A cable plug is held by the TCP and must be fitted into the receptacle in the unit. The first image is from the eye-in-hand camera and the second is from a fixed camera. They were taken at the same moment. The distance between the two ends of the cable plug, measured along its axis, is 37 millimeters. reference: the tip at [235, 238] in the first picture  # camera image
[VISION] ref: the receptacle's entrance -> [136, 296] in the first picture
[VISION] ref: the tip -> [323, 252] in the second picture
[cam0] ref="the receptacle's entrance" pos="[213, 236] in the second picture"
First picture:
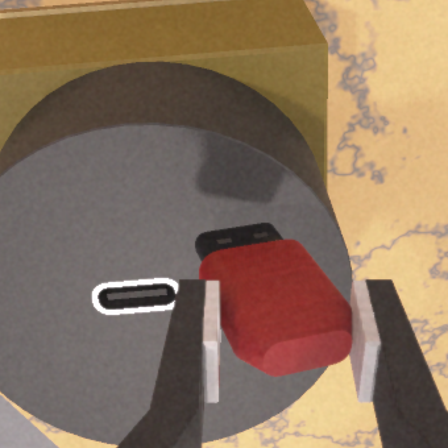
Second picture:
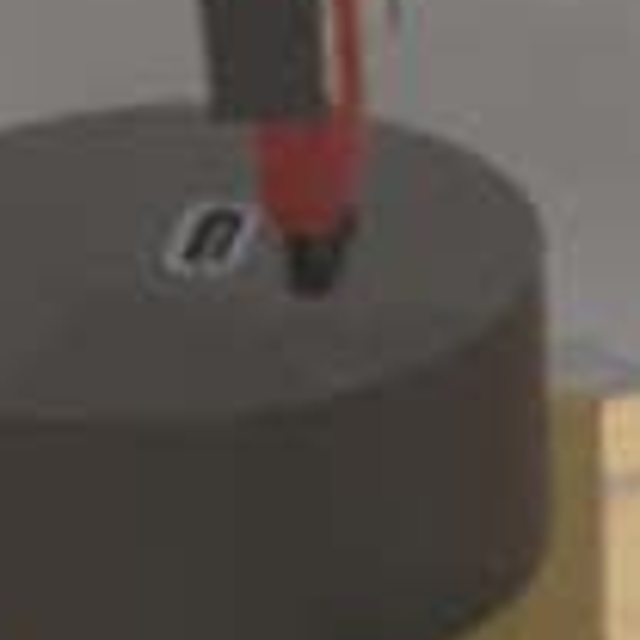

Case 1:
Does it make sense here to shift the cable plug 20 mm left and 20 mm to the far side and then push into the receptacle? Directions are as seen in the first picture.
Not yet. Swing the cable plug's back end 14° left and 3° to the far side, pivoting on its tip. Twist it 4° counterclockwise, as seen from its back end. Then make that move, and guide it straight in.
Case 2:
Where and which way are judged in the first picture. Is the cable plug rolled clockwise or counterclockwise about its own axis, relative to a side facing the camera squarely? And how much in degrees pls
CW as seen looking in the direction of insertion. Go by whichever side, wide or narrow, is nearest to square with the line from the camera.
clockwise, 27°
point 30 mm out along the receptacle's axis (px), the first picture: [126, 395]
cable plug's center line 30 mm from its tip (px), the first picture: [291, 327]
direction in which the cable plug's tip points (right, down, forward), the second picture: [0.03, 0.61, 0.79]
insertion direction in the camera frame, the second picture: [0.02, 0.79, 0.61]
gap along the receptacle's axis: 9 mm
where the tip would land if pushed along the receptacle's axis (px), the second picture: [328, 324]
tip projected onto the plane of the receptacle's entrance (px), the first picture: [232, 216]
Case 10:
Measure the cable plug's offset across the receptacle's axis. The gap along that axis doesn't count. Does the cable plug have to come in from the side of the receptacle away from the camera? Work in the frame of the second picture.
No
